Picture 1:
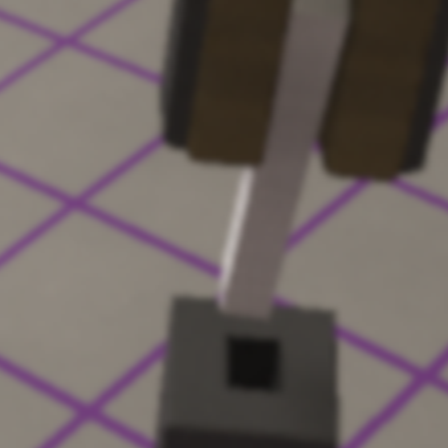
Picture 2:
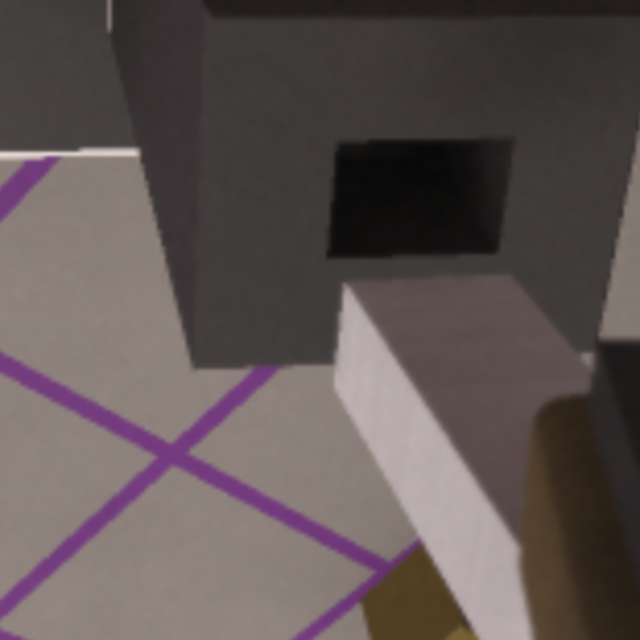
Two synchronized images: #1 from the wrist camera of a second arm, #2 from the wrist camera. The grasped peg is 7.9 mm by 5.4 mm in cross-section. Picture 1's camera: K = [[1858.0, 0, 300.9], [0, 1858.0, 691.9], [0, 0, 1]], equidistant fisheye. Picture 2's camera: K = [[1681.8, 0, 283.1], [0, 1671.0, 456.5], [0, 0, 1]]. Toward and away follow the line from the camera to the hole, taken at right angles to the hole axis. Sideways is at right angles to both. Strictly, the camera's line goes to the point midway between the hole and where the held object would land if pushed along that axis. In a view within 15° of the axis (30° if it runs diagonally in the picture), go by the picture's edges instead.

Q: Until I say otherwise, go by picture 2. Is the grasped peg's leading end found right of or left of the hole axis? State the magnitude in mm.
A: Left, 2.7 mm
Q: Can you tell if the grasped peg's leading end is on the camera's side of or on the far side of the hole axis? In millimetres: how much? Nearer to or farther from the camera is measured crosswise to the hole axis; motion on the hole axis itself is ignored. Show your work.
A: Picture 2: tip at x=421, y=330, hole at x=419, y=199
Picture 1: tip at x=245, y=290, hole at x=253, y=363
Let g be the gap along the axis, d the offset away from picture 2's camera, and s the offset to the right in picture 2
s ≈ -2.7 mm
In picture 2 it looks 5.3 mm out along the axis: 0.51 g + 0.86 d + 0.03 s = 5.3
In picture 1 it looks 8.0 mm out along the axis: 0.73 g - 0.39 d - 0.56 s = 8.0
Solving: g = 9.3 mm, d = 0.7 mm
Final answer: Far side, 0.7 mm
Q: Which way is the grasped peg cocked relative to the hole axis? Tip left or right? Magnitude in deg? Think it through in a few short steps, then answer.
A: Tip at x=421, y=330
10 mm back along its center line: x=500, y=443
If it were straight, that would be at x=479, y=454
The difference has a component of 23.5 px right
At about 24.47 px/mm, that's 23.5 / 24.47 = 1.0 mm
Its back end leans asin(1.0 / 10) = 6° that way, so its tip points left
Final answer: Left, 6°
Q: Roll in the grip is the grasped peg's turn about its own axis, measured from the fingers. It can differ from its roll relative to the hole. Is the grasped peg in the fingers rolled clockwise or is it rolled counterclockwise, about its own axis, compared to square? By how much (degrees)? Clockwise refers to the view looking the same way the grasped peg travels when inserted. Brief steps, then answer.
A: Across its tip, its midline runs from x=339, y=335 to x=501, y=326
Square in the fingers, that would run from x=338, y=341 to x=502, y=320
So it's rolled about 5° clockwise
Final answer: Clockwise, 5°
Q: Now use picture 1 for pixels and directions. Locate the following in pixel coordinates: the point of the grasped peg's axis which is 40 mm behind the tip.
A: x=315, y=9
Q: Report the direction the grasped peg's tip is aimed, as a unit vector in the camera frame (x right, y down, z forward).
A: [-0.19, 0.52, 0.83]
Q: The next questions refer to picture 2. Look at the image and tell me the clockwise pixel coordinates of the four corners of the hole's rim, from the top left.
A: x=336, y=141, x=515, y=137, x=498, y=254, x=326, y=259
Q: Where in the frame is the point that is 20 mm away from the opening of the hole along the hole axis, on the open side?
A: x=538, y=420
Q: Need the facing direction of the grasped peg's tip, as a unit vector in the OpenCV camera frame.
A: [-0.26, -0.53, 0.81]
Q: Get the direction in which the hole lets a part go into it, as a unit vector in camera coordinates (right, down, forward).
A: [-0.17, -0.57, 0.80]
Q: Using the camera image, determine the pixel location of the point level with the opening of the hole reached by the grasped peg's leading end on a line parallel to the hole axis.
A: x=377, y=237
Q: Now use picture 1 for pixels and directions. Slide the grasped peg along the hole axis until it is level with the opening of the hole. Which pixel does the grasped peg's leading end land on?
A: x=236, y=350
